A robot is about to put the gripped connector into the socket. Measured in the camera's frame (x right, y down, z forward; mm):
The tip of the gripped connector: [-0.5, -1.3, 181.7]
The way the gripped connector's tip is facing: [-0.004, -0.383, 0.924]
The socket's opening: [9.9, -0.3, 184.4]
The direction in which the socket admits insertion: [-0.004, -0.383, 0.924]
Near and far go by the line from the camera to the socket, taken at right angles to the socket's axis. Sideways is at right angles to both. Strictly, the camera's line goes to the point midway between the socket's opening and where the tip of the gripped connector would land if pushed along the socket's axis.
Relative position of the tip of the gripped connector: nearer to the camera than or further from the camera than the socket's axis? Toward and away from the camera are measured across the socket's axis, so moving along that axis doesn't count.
Nearer
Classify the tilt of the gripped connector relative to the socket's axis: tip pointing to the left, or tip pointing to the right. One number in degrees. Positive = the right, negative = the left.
0
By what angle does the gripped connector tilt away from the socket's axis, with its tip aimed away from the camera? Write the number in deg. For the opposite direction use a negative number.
0
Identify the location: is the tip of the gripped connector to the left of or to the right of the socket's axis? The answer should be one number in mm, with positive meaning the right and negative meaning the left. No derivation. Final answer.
-10.2
